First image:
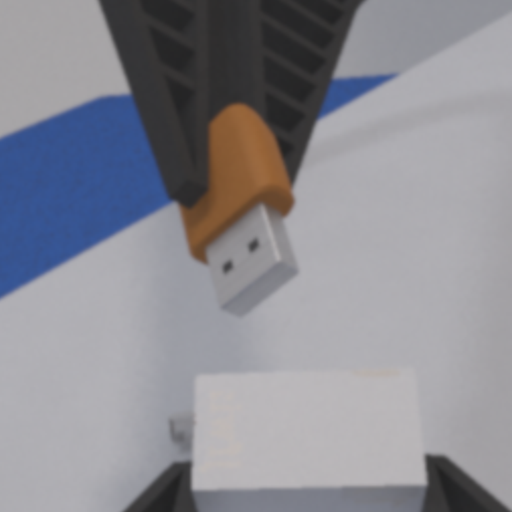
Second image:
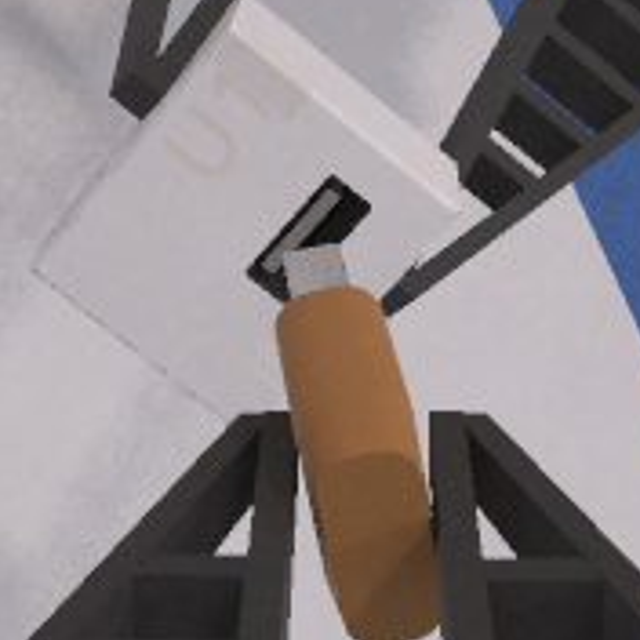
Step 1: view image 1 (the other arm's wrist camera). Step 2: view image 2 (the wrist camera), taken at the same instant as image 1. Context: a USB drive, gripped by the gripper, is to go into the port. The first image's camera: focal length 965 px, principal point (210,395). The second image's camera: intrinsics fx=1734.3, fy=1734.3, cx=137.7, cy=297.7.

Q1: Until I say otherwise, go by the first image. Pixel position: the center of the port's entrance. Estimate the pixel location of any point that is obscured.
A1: (271,414)
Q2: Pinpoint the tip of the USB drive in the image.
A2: (259,291)
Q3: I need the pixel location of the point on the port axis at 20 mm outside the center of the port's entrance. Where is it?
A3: (269,293)
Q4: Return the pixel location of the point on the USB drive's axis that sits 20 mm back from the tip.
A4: (231,192)
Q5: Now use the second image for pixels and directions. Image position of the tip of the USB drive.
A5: (322,311)
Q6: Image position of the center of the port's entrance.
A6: (307,240)
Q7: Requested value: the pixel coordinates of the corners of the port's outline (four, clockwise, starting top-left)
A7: (331,172), (374,207), (284,306), (242,273)
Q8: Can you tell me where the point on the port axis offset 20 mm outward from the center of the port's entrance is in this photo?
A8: (297,319)
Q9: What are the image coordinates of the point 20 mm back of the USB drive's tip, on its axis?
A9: (357,451)
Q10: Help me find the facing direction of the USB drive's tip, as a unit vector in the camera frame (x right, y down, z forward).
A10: [-0.03, -0.48, 0.88]
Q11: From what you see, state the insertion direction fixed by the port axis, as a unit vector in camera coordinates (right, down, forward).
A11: [0.13, -0.34, 0.93]
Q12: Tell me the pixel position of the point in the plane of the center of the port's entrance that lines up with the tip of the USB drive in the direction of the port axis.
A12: (329,237)
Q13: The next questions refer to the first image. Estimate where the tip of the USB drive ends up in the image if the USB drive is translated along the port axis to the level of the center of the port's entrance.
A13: (260,408)
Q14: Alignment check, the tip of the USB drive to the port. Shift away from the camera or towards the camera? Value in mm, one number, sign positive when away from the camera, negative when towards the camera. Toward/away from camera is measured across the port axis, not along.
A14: 1.5
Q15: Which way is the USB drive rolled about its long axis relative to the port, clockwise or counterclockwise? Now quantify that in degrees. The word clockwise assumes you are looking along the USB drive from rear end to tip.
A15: 50° counterclockwise
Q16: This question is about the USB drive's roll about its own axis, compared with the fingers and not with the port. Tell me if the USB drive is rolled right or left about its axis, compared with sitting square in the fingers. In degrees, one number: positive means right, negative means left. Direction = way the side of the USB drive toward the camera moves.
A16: 9
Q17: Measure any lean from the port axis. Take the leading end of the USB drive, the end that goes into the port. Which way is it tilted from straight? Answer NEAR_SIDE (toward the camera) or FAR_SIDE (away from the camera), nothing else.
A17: NEAR_SIDE
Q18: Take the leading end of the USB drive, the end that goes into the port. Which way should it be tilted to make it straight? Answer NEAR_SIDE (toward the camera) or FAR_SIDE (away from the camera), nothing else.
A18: FAR_SIDE
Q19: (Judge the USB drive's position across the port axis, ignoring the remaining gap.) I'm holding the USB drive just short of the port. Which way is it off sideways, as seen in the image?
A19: Left.
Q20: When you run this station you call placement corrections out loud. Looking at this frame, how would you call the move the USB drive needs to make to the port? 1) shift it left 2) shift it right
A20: 2
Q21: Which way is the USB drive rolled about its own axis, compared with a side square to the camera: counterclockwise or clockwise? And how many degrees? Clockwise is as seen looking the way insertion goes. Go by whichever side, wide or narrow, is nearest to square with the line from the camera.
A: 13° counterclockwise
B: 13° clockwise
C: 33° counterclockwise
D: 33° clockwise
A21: D
